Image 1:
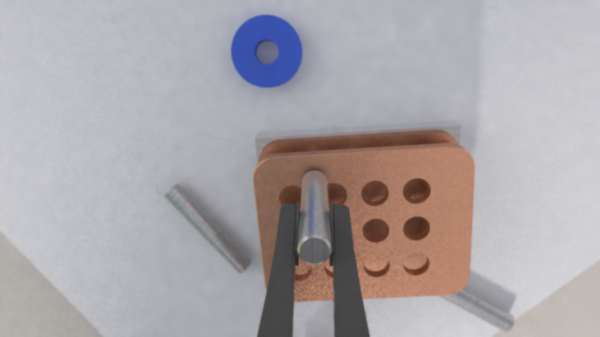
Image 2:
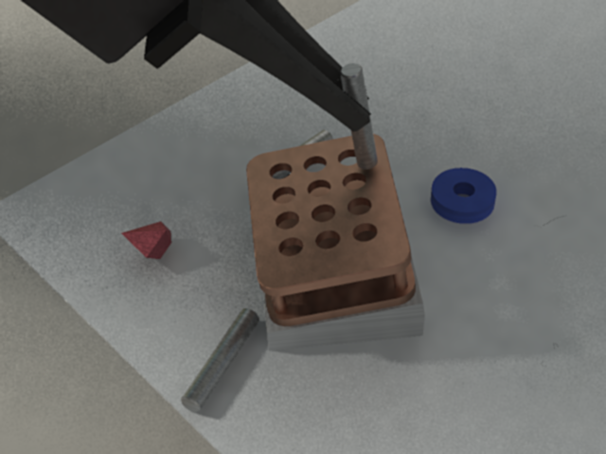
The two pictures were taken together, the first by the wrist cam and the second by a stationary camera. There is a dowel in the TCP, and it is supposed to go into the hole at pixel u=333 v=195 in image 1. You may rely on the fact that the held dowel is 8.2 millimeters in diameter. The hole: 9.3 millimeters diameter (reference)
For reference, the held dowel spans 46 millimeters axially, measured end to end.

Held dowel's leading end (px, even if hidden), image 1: (314, 181)
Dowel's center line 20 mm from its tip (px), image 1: (314, 206)
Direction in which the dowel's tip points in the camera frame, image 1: [0.03, -0.33, 0.94]
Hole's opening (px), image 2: (354, 181)
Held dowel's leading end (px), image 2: (367, 163)
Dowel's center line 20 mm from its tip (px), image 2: (360, 124)
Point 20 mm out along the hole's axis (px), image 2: (347, 142)
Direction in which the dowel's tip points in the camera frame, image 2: [0.17, 0.67, 0.72]
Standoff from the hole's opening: 2 mm
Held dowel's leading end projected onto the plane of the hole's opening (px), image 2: (368, 167)
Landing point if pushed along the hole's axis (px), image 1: (314, 179)

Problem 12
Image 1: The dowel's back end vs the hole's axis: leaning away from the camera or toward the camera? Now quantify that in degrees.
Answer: 0°

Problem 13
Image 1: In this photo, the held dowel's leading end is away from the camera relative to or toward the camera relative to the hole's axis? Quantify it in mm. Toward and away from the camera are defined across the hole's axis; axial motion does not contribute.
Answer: 6 mm toward

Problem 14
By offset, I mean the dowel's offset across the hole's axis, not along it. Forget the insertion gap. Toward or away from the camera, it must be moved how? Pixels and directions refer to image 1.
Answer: Away from the camera

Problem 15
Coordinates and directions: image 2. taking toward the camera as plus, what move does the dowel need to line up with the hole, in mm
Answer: +6 mm

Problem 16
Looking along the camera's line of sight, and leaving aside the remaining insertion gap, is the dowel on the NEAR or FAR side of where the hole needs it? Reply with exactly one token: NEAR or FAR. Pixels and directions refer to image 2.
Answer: FAR

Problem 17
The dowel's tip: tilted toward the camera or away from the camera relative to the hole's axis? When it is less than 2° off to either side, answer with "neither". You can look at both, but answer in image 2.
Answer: neither
